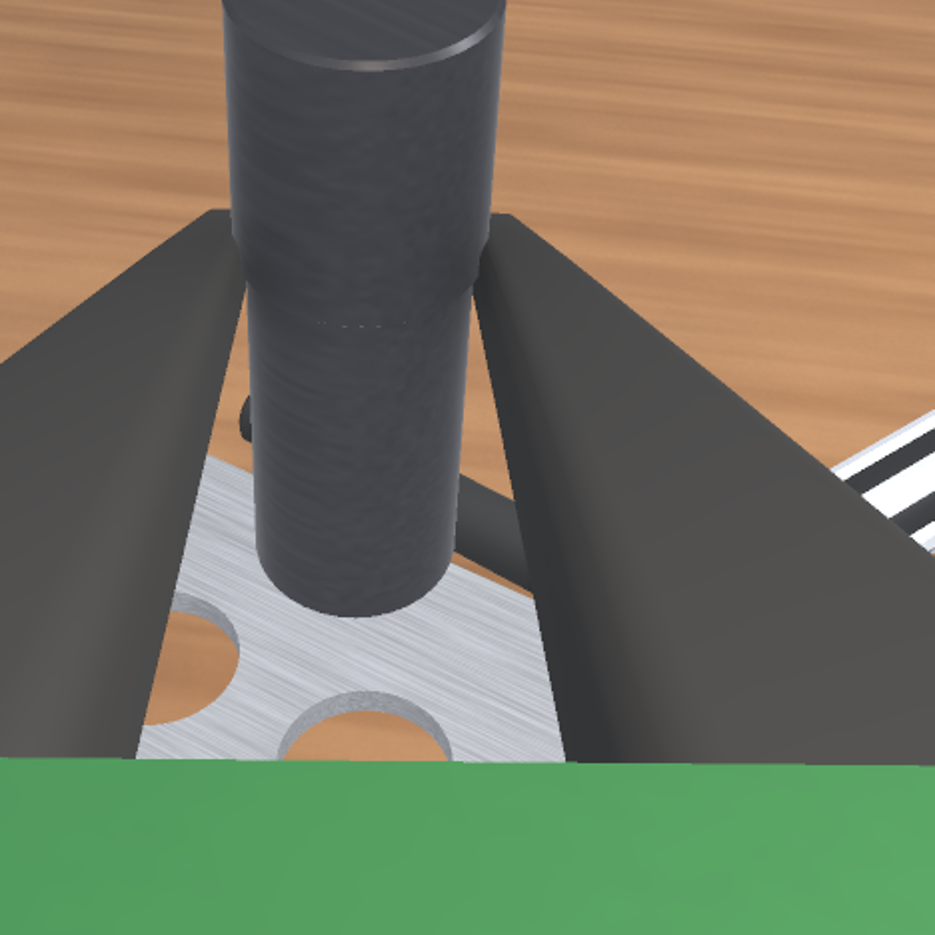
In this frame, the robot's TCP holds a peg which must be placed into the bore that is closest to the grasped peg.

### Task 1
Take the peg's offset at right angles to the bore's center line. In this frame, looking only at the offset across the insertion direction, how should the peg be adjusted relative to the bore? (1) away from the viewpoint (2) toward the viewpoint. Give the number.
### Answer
1
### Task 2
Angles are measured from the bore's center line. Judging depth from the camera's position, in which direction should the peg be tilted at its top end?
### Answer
Away from the camera's position
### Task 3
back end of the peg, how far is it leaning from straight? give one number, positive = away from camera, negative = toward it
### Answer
-4°
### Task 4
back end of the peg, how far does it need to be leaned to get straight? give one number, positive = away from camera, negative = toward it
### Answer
+4°
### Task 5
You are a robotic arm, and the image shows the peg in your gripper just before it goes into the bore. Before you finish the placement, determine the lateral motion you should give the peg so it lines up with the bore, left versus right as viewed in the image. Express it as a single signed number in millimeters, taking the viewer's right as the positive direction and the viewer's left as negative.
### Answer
+1 mm
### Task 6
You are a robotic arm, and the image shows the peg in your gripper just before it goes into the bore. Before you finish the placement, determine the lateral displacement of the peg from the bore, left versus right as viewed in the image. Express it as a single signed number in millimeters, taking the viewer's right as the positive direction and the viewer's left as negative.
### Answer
-1 mm
